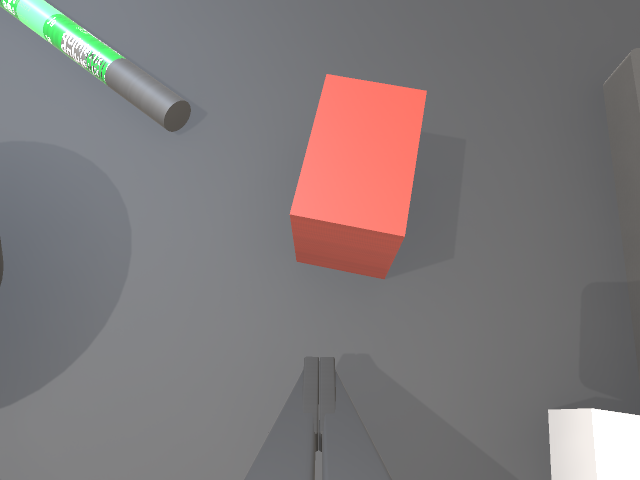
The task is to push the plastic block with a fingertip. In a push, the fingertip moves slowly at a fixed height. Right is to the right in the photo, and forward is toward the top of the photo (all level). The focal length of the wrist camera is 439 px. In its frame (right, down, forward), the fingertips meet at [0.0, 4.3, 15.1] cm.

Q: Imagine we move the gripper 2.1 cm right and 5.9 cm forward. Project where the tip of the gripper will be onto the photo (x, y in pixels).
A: [372, 211]

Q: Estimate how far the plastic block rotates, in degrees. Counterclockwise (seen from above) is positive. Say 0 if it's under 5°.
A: 15

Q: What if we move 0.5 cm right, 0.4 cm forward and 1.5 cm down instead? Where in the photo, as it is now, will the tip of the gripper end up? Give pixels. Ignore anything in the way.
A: [333, 358]
